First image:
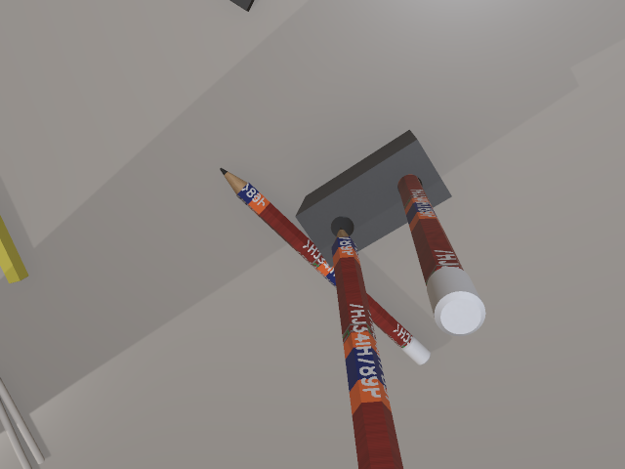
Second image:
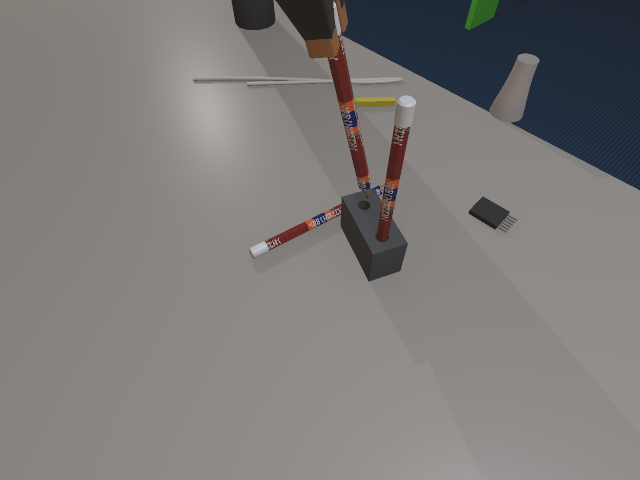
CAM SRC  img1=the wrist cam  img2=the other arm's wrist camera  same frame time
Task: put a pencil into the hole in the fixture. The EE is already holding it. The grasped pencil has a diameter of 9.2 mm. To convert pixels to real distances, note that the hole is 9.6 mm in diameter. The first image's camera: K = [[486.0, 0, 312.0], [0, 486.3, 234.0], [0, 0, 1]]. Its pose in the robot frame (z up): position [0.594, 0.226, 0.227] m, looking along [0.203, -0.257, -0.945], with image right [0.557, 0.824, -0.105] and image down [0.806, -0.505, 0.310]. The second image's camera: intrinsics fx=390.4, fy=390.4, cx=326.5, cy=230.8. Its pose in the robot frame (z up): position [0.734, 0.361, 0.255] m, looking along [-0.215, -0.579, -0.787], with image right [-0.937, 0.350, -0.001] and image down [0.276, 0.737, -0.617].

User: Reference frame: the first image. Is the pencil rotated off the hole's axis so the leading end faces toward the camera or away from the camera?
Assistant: toward

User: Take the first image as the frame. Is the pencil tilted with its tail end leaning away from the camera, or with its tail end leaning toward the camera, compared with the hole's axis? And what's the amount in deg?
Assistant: away, 10°

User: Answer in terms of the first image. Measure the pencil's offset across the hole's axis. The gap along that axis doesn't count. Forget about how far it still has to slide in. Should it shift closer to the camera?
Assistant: No

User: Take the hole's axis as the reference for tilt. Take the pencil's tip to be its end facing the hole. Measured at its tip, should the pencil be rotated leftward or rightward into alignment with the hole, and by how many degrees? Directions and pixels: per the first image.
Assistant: Rightward, 9°

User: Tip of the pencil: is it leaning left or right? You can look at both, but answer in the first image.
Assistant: Left.
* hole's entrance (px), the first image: (342, 227)
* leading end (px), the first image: (340, 228)
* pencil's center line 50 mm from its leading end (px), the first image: (353, 306)
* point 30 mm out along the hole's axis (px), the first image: (338, 252)
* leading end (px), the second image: (367, 197)
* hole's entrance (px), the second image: (363, 205)
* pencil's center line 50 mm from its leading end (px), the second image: (357, 149)
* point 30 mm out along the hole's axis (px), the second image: (367, 176)
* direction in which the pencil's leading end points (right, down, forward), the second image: [0.22, 0.54, 0.82]
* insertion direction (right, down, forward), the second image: [0.00, 0.62, 0.79]
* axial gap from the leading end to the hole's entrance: 8 mm
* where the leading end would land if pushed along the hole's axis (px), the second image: (366, 205)
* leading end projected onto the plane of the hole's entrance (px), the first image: (341, 222)
